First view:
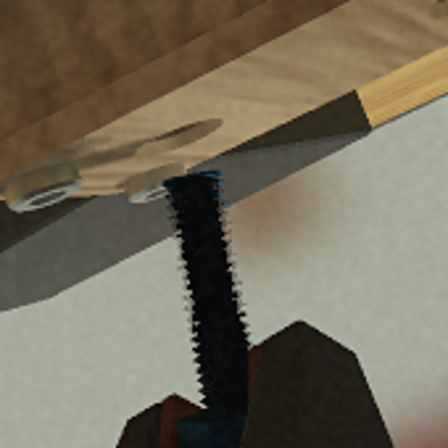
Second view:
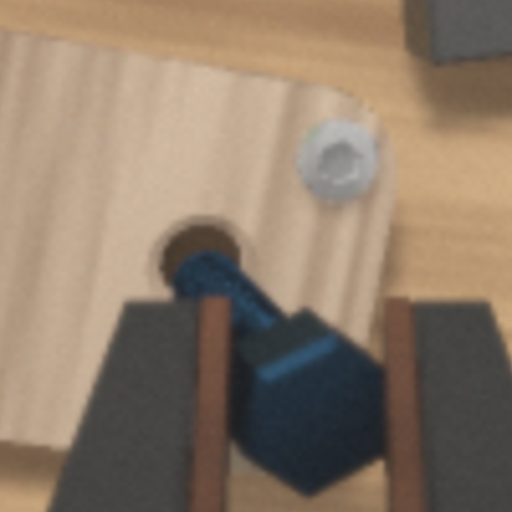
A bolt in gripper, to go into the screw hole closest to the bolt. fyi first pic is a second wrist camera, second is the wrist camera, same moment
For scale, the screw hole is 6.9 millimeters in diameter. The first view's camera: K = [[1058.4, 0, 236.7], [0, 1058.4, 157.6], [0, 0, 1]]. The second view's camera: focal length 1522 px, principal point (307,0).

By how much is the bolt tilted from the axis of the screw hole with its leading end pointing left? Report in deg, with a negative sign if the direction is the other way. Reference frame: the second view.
11
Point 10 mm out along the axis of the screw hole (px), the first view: (217,236)
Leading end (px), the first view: (191,175)
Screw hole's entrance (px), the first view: (179,138)
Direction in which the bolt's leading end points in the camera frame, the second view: [-0.32, -0.12, 0.94]
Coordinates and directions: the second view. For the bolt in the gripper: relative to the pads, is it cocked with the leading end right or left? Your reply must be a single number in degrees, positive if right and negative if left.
-19
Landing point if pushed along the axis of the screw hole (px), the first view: (176,138)
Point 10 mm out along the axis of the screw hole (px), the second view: (210,303)
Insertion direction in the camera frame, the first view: [-0.36, -0.92, 0.16]
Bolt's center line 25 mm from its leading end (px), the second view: (308,402)
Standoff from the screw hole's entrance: 4 mm
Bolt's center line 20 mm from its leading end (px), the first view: (229,387)
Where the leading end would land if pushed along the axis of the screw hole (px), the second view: (203,272)
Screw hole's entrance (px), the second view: (202,269)
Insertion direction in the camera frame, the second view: [-0.13, -0.08, 0.99]
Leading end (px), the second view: (206,285)
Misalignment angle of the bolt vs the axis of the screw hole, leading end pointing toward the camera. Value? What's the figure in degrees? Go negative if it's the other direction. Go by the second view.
5
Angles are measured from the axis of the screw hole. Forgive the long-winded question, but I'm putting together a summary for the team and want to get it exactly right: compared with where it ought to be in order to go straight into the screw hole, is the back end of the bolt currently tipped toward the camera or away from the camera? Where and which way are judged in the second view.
Away
